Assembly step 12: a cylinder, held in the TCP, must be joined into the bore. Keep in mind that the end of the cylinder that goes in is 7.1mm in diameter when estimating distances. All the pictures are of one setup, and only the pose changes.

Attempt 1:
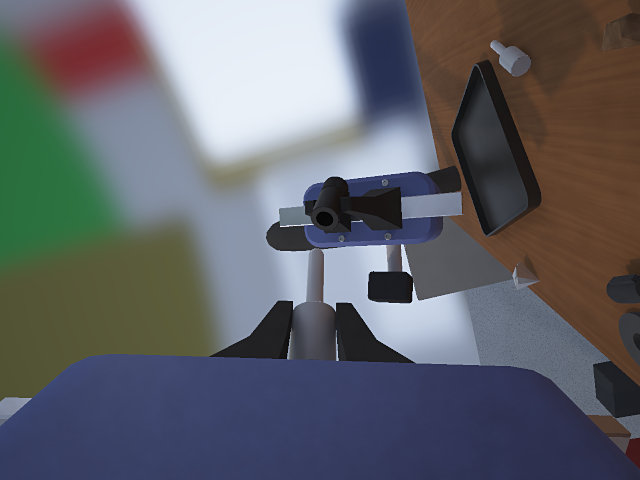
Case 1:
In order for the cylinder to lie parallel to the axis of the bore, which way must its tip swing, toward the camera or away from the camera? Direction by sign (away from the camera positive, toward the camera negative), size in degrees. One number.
6
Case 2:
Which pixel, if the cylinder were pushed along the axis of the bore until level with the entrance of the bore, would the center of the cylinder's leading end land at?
[327, 219]
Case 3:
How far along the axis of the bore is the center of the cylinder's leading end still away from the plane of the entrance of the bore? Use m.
0.0263 m

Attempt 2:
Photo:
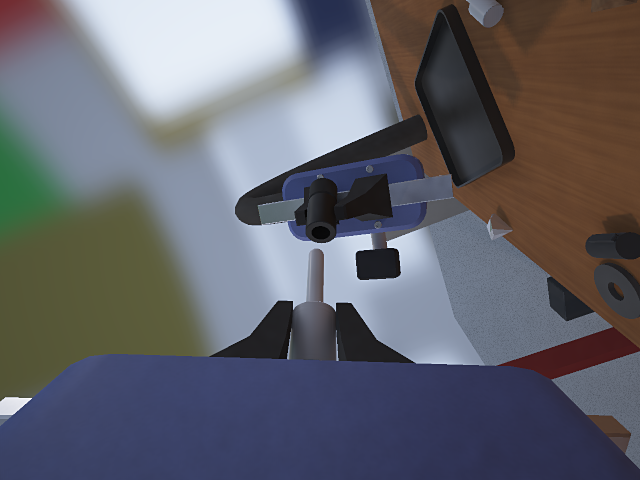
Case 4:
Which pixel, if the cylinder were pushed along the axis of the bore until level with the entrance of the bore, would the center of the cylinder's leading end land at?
[317, 232]
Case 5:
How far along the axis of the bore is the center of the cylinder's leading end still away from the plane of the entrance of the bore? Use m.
0.0116 m

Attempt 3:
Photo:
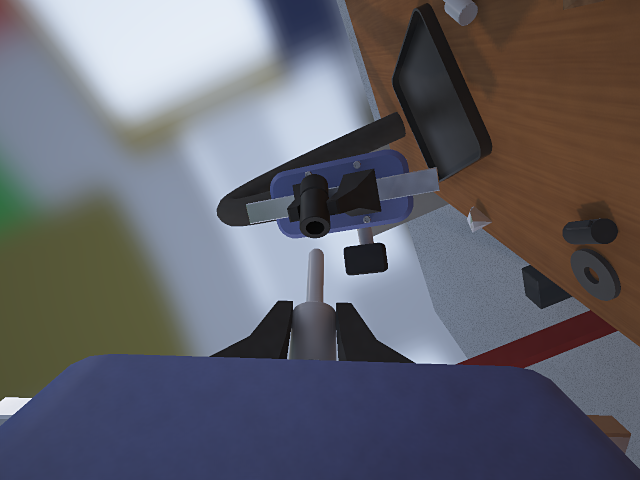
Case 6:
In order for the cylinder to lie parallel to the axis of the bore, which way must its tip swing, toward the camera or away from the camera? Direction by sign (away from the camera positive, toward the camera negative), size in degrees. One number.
0
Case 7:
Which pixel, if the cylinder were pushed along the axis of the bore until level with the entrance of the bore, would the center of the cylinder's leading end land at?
[316, 228]
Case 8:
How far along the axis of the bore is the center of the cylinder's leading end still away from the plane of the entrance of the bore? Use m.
0.0144 m

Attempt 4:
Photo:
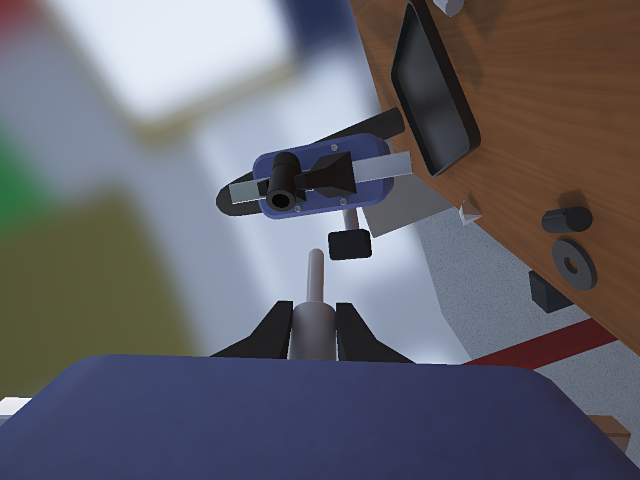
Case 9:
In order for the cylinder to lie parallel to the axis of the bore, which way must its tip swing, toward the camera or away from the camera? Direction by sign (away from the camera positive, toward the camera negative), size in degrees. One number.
0
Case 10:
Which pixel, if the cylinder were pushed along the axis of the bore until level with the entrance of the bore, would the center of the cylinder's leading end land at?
[317, 208]
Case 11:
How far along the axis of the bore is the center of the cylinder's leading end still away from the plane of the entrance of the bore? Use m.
0.0293 m
